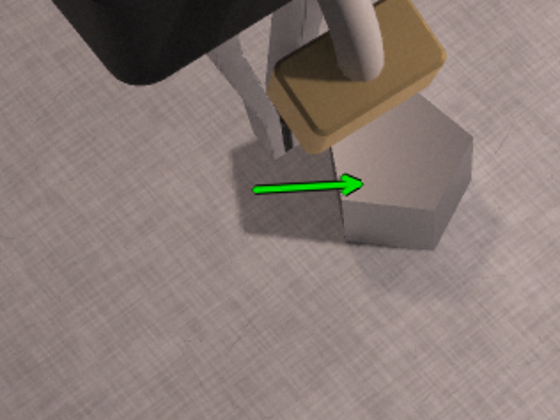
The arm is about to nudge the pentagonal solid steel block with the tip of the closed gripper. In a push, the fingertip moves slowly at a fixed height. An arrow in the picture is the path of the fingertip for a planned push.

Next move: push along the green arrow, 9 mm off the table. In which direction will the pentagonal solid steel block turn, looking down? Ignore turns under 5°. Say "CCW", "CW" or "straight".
straight

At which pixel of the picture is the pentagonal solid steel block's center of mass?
[397, 171]

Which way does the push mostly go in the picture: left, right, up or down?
right

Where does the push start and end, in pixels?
From [255, 189] to [358, 183]
